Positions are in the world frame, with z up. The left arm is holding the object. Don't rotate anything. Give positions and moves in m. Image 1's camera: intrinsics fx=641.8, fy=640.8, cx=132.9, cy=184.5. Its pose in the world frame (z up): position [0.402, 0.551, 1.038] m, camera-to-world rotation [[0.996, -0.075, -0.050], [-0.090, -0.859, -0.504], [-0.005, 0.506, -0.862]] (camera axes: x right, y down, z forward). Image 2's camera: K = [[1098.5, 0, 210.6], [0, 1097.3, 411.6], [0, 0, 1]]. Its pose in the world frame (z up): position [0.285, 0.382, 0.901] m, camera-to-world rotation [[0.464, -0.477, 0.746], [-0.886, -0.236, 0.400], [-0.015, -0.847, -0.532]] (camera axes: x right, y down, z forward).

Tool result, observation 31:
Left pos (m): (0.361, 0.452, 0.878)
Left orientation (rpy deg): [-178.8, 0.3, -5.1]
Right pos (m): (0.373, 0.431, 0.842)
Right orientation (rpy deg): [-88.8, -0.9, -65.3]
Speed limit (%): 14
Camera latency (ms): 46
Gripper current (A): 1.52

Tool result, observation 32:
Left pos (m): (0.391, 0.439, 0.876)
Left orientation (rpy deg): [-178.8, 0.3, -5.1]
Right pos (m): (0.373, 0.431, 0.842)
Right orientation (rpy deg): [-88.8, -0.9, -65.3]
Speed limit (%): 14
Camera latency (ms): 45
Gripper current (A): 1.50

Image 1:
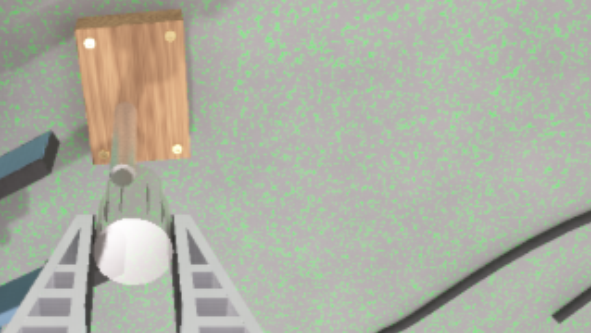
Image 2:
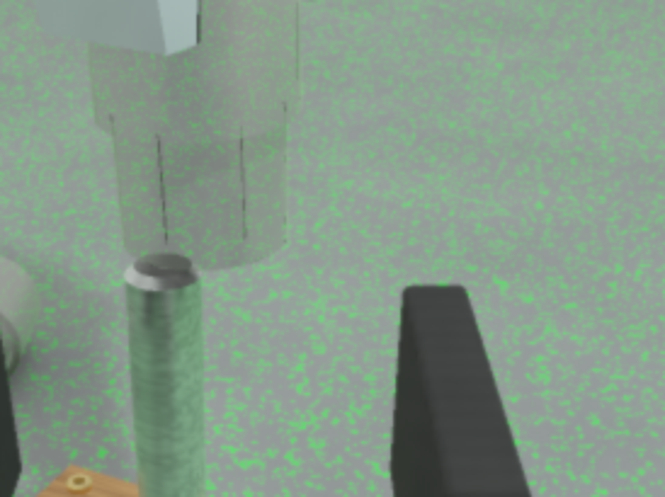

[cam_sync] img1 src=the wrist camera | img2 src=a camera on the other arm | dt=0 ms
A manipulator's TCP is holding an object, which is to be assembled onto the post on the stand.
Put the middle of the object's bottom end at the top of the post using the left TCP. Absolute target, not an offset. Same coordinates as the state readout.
(0.387, 0.443, 0.873)
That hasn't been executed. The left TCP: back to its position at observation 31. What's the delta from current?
(-0.030, 0.013, 0.002)
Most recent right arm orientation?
[-88.8, -0.9, -65.3]
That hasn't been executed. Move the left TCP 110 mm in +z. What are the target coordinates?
(0.391, 0.439, 0.986)
